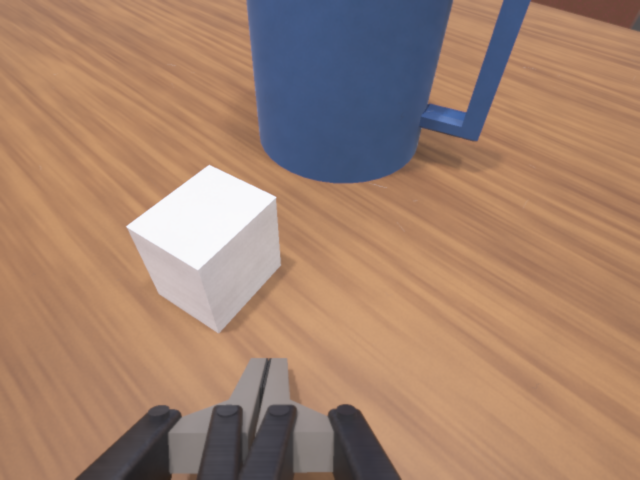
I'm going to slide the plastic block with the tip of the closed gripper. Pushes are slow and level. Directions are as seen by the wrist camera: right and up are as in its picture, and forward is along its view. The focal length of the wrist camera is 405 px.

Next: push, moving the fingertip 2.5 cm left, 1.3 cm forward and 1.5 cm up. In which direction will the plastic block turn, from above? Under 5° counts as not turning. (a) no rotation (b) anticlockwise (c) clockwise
c

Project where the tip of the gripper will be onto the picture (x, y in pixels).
(201, 315)
